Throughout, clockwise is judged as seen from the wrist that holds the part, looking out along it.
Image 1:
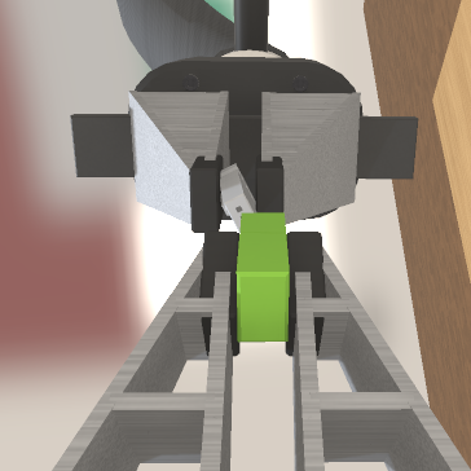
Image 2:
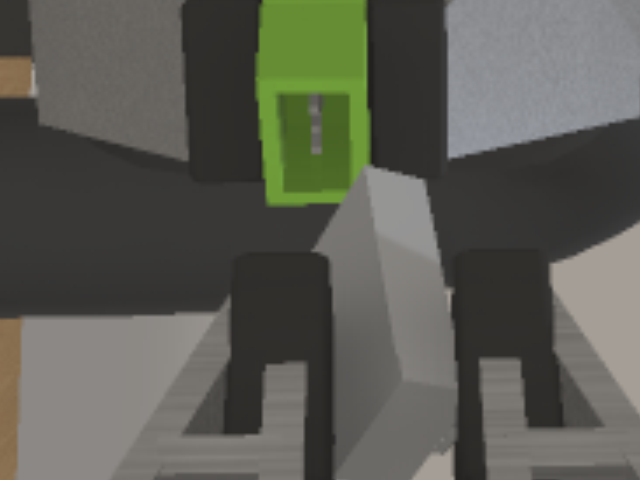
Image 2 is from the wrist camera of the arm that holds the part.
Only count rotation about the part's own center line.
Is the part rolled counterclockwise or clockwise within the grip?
clockwise
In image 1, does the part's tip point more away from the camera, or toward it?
toward
